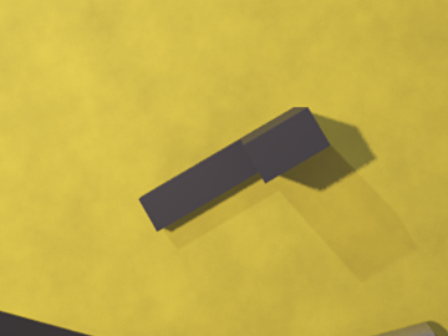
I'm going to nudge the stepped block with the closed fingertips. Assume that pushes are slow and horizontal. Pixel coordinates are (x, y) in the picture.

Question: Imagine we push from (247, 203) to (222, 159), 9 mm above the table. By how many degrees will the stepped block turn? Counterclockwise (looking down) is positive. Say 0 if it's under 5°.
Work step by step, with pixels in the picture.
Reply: In the picture, it goes mostly up.
The center of mass is at (257, 153).
The push's line passes left of the center of mass.
Pushing up, left of the center of mass, turns it clockwise.
Answer: -26
